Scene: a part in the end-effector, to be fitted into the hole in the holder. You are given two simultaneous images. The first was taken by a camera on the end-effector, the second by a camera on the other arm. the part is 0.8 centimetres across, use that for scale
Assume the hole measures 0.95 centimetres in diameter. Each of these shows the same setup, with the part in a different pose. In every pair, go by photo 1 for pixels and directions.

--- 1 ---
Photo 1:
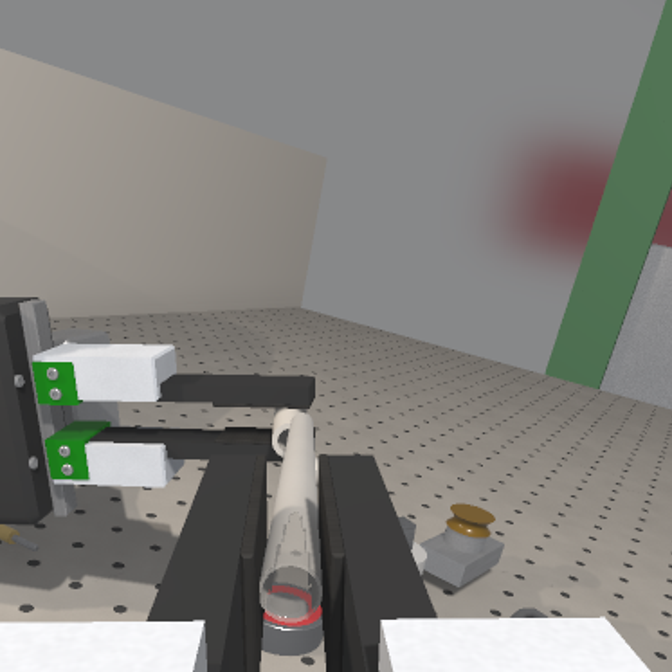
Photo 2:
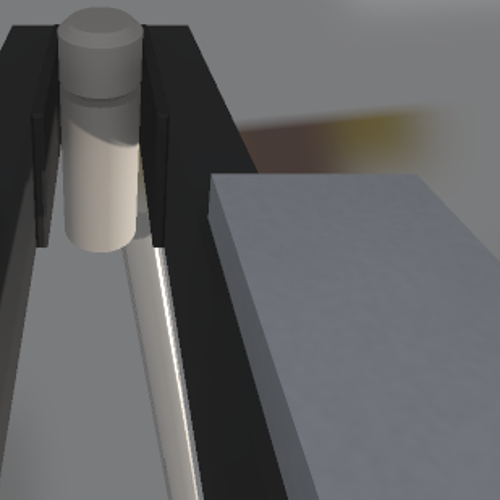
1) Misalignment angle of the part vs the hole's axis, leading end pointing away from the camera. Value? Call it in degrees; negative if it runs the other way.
9

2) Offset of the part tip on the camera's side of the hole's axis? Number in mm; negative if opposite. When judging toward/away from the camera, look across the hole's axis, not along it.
7.4
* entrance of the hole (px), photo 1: (290, 440)

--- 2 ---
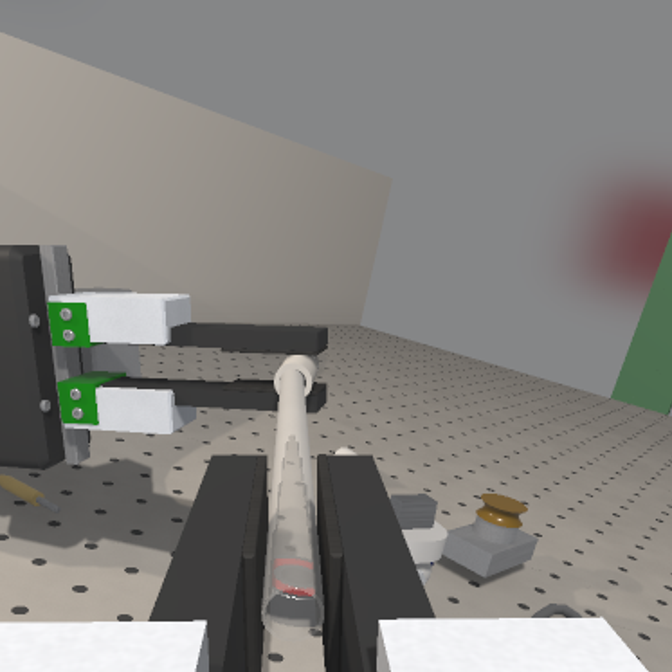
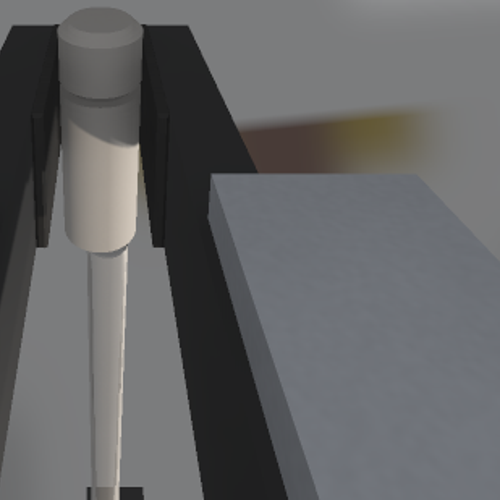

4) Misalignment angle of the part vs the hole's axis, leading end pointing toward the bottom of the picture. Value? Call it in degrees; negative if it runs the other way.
0

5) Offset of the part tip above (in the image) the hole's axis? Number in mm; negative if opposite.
1.4
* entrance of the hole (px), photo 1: (293, 382)

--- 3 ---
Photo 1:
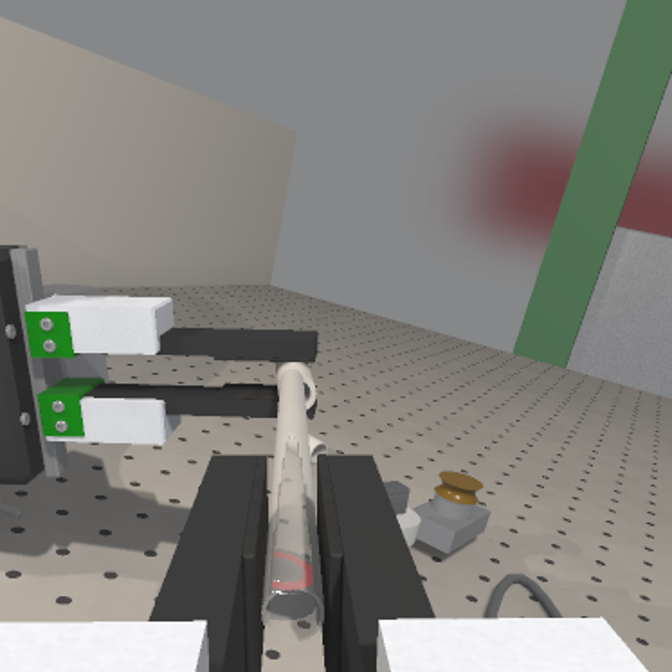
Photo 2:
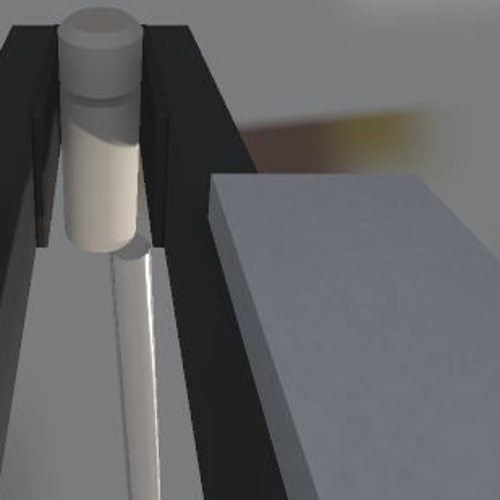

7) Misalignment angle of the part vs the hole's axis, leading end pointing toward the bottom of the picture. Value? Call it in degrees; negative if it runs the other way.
4

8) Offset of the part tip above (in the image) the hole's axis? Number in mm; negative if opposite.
5.5
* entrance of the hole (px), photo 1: (297, 393)
